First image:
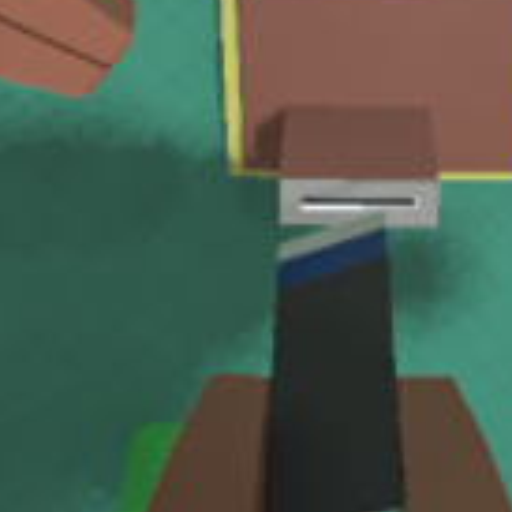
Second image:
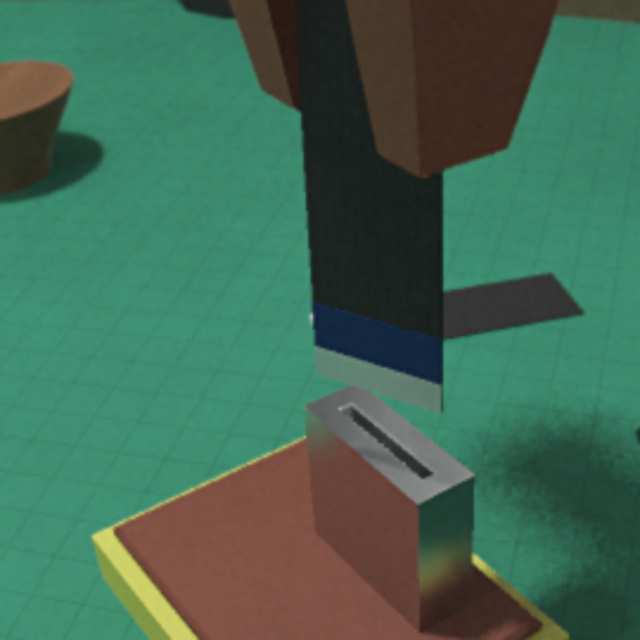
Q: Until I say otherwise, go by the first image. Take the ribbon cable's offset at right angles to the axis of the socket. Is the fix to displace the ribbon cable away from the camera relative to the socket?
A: Yes
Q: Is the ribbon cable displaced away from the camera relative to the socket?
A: No
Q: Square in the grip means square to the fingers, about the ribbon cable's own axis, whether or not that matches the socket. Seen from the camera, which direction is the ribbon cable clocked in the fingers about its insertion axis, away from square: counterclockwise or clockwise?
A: counterclockwise
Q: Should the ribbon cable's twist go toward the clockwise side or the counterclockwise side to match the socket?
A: clockwise
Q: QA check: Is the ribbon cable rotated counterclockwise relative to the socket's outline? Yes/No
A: Yes
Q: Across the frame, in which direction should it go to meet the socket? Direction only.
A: right
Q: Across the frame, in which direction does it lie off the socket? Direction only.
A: left
